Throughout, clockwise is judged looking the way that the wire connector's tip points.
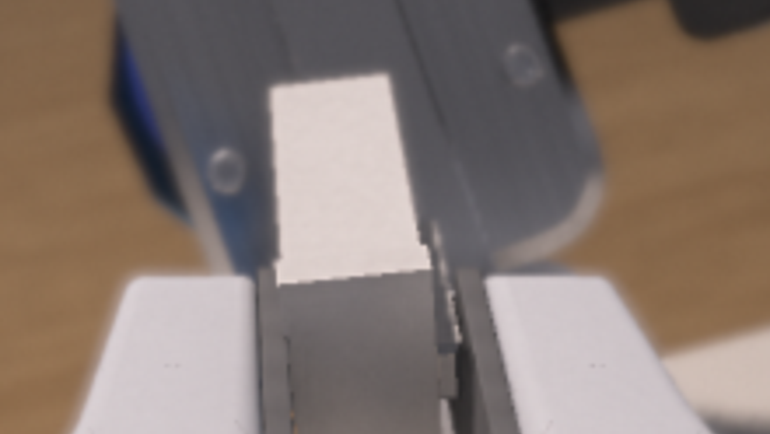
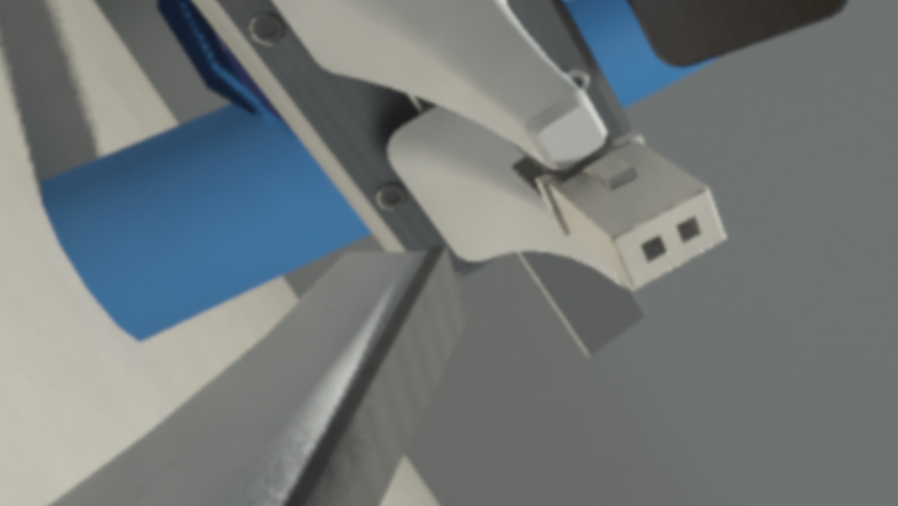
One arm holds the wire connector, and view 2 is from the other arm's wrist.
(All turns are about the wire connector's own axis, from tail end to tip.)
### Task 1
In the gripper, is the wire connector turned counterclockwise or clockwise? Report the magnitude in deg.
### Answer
7 deg counterclockwise
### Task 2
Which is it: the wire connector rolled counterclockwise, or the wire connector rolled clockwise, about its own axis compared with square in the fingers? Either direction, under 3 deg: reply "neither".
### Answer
Counterclockwise
